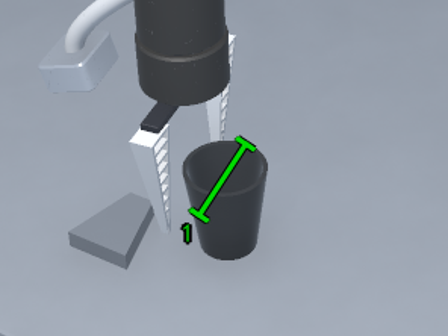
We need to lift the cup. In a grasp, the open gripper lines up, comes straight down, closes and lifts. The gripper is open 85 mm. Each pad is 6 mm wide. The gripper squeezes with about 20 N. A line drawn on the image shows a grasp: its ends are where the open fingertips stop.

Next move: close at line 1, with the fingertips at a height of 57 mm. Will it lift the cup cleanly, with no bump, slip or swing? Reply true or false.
true
